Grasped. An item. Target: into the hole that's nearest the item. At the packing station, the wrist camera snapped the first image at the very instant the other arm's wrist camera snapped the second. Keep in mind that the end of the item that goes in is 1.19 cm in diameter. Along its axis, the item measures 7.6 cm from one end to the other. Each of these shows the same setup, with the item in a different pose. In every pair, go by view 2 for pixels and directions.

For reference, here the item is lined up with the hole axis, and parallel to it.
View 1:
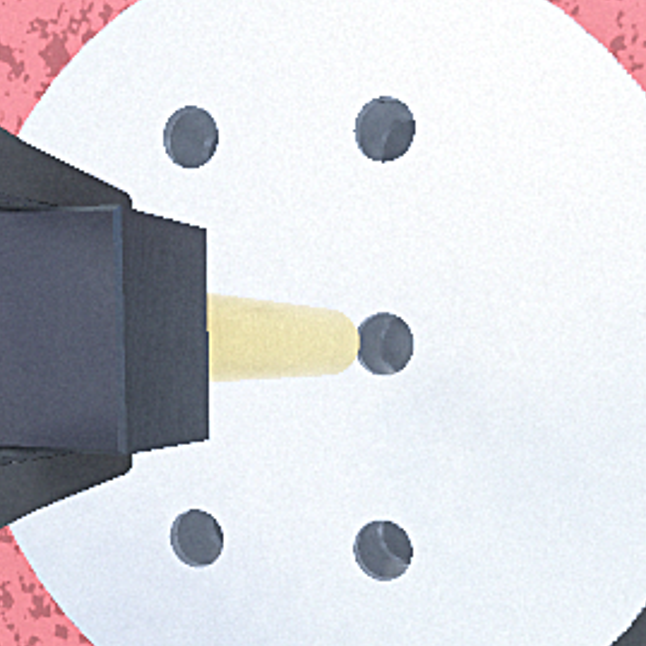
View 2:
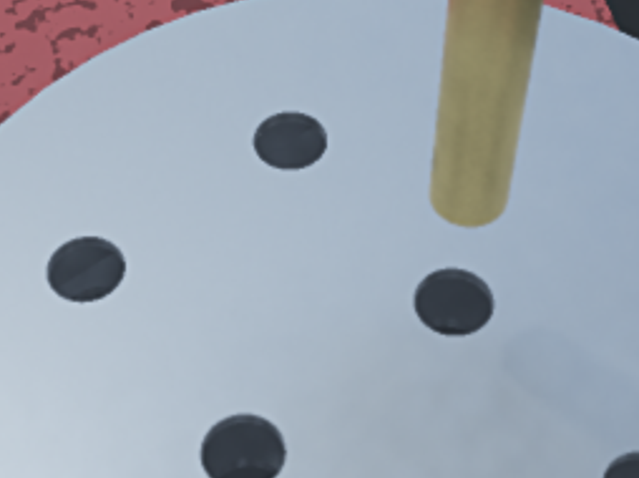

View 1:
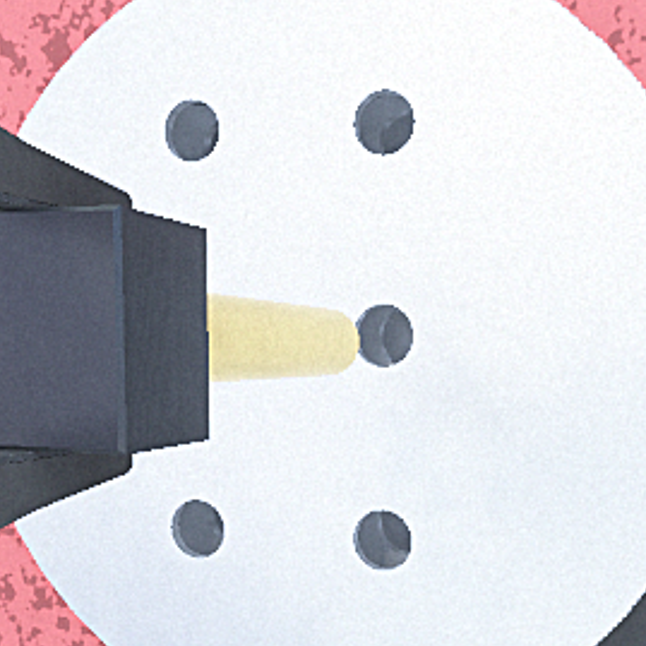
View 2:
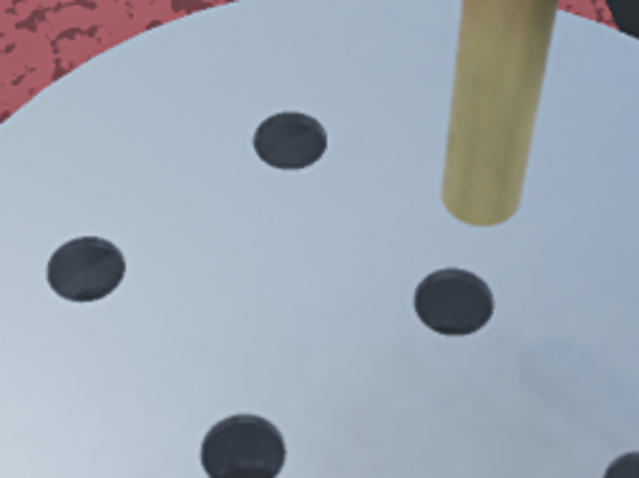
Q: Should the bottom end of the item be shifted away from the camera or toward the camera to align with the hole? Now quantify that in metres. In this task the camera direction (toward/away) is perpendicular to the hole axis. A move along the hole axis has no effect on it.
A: Away, 0.001 m

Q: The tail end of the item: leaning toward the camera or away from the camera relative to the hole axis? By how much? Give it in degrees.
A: 0°

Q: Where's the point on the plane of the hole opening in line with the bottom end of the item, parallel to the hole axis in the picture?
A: (464, 306)

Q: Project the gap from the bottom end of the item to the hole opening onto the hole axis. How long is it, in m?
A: 0.030 m

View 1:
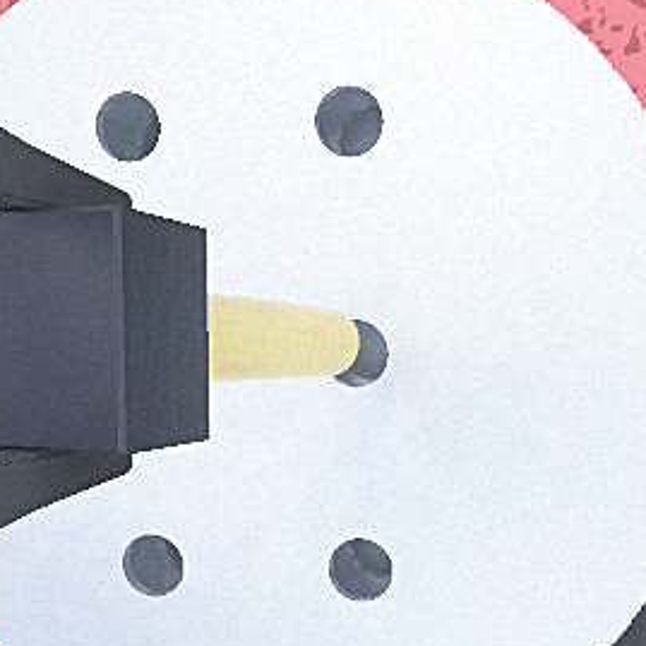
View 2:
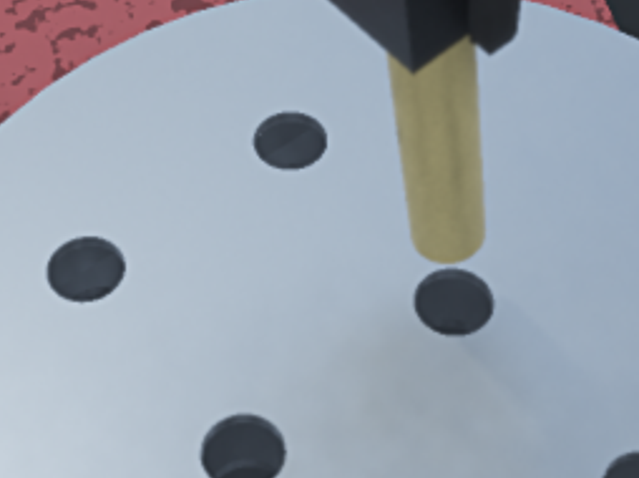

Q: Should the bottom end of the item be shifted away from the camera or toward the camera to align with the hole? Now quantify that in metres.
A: Toward, 0.002 m

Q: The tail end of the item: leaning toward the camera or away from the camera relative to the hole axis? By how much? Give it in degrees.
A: Toward, 3°

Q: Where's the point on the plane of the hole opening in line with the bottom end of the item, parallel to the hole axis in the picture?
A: (441, 291)

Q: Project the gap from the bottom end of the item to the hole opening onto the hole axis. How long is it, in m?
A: 0.016 m

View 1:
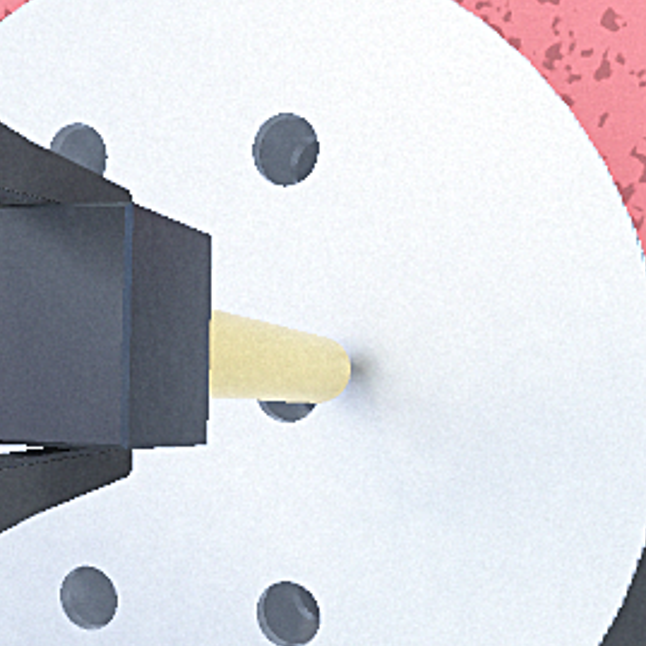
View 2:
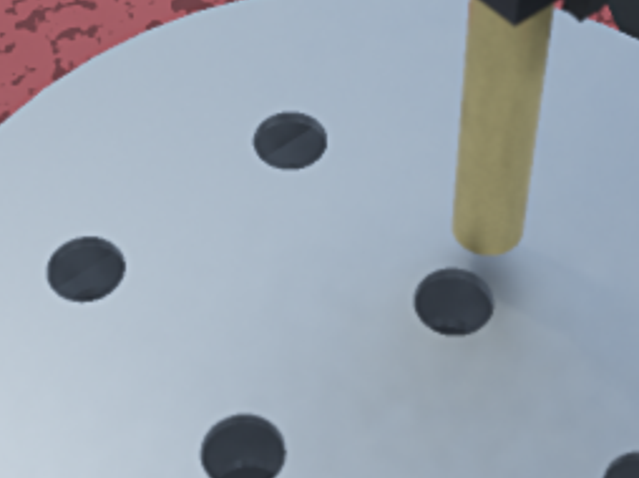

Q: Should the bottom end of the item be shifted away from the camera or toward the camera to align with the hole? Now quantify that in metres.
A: Toward, 0.010 m

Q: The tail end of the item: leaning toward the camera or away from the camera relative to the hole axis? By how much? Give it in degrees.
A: Away, 4°

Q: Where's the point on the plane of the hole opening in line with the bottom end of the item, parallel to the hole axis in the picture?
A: (483, 256)

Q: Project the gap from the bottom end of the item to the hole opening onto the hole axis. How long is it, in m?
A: 0.007 m
